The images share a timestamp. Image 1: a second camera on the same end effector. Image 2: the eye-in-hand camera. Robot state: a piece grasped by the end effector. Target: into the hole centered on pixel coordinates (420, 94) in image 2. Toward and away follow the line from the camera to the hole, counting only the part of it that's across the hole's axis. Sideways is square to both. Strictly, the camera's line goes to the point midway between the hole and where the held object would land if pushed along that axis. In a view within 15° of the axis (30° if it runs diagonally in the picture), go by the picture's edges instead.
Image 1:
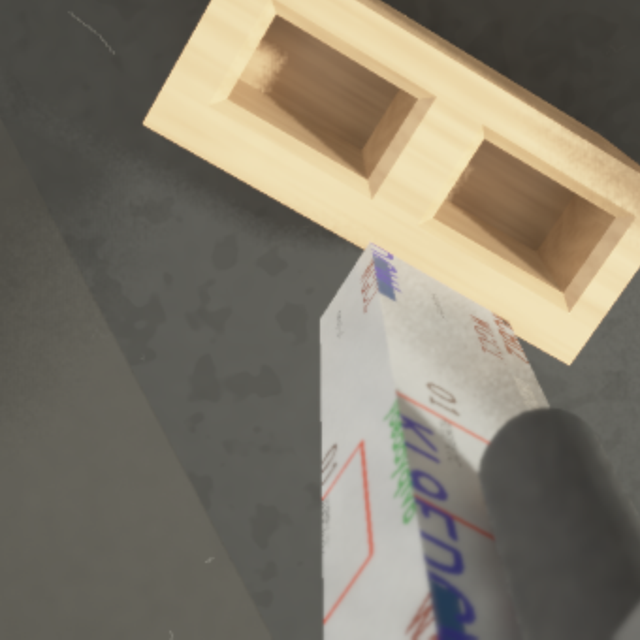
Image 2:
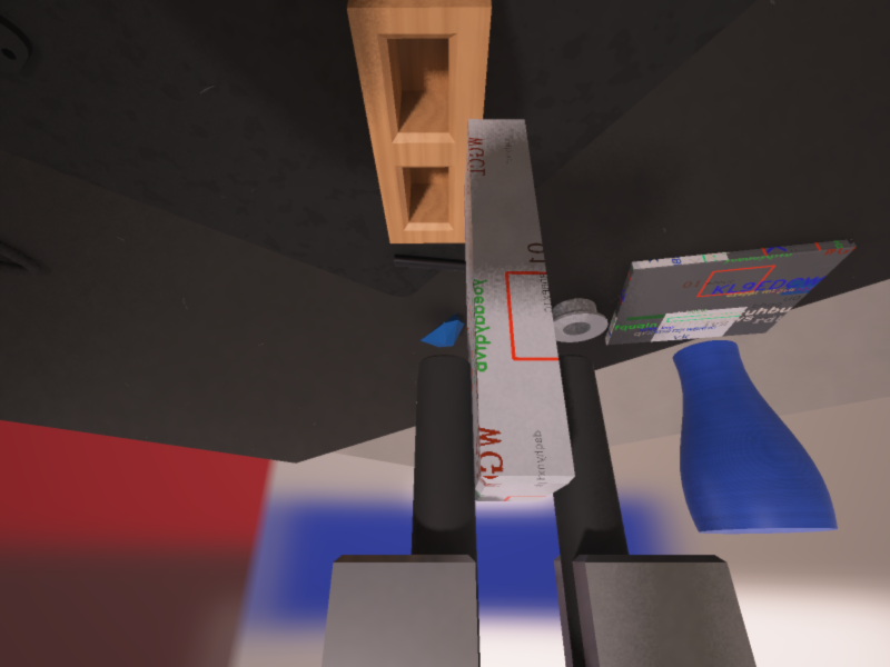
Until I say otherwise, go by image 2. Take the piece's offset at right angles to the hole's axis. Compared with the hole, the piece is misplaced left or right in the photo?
Right
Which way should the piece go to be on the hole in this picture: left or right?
left
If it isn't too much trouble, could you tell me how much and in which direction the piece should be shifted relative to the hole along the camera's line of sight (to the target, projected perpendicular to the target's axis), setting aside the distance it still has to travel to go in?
11.3 mm toward the camera
